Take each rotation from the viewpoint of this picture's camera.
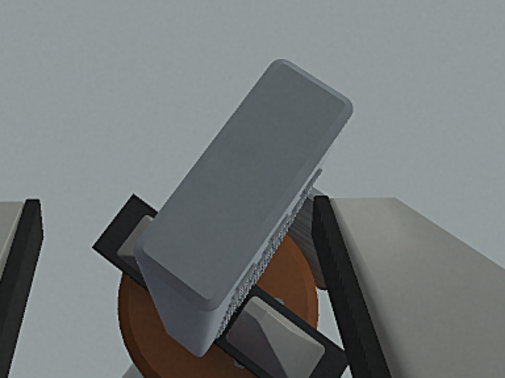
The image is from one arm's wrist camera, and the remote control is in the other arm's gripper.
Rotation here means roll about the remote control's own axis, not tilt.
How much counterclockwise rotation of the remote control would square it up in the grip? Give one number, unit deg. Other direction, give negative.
0
